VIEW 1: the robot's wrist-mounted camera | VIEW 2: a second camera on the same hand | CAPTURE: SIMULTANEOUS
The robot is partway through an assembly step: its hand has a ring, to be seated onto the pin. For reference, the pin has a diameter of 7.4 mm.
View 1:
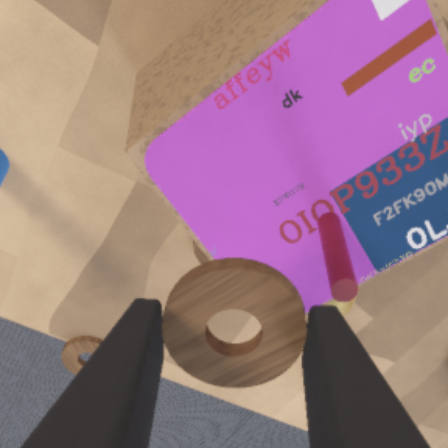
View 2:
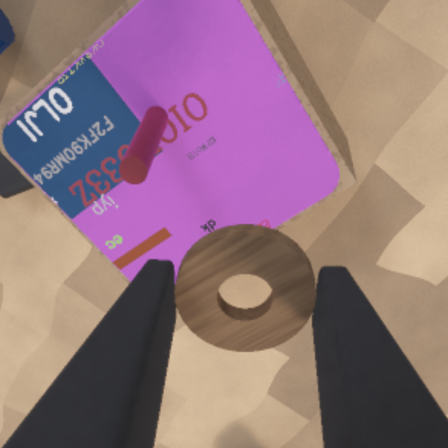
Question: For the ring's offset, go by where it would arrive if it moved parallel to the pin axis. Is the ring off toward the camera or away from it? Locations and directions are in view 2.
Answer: away
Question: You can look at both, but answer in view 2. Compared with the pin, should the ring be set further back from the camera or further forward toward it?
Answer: Further forward
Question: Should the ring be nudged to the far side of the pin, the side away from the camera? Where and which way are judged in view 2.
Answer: No
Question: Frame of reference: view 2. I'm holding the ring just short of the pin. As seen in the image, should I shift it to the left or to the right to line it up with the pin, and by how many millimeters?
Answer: To the left, 31.9 mm
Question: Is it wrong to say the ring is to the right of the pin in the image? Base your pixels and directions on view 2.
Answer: No
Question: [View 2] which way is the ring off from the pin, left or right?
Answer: right
